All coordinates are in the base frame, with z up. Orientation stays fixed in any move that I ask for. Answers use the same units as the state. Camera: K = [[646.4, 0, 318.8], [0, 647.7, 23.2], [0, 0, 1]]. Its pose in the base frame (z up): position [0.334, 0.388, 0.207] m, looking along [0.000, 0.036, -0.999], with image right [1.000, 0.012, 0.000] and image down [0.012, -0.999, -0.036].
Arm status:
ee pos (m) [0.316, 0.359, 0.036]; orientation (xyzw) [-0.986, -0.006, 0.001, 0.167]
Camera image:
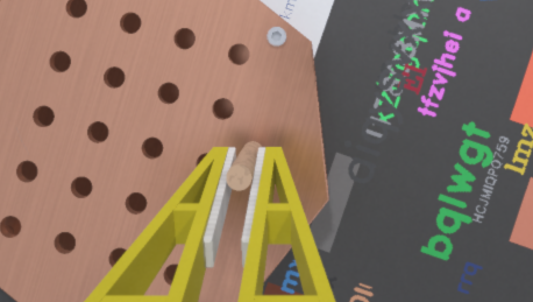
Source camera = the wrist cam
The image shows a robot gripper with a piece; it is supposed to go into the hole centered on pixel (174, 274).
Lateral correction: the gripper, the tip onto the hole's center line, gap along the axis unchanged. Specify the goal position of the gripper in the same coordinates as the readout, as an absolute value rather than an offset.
[0.294, 0.323, 0.036]
